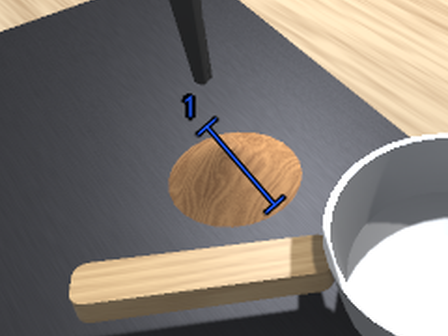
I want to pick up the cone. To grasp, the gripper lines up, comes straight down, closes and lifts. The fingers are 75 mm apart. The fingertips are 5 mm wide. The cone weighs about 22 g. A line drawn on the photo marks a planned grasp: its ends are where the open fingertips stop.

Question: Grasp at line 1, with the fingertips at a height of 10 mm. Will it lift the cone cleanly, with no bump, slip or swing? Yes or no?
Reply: No
